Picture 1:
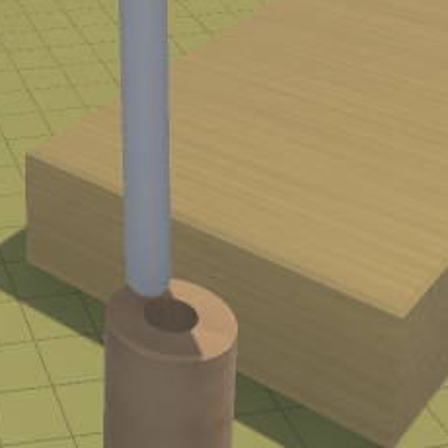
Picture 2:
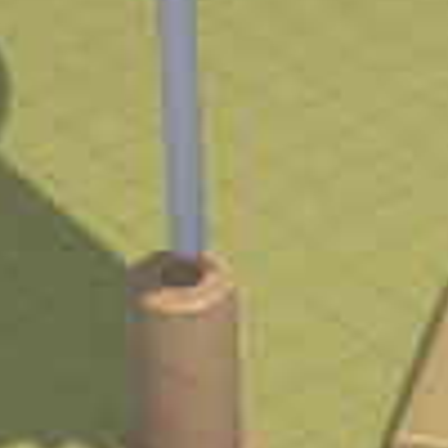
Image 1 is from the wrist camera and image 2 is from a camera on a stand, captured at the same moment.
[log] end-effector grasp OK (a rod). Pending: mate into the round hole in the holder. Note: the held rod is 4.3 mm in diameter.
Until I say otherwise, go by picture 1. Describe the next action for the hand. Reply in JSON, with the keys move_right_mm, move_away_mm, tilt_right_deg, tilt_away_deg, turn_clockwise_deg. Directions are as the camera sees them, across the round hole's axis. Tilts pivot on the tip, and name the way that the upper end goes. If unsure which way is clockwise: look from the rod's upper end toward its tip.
{"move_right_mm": 2.1, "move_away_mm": -1.6, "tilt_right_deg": 2, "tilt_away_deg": 0, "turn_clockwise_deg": 0}
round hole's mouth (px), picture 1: (170, 315)
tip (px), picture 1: (148, 292)
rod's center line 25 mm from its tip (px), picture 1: (144, 55)
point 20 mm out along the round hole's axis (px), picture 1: (176, 126)
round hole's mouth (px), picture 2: (180, 276)
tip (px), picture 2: (189, 255)
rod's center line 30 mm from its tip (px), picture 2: (176, 18)
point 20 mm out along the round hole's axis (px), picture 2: (173, 122)
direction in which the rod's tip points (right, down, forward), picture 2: [0.04, 0.90, 0.43]
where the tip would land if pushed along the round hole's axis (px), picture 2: (189, 263)
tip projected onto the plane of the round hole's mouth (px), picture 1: (148, 301)
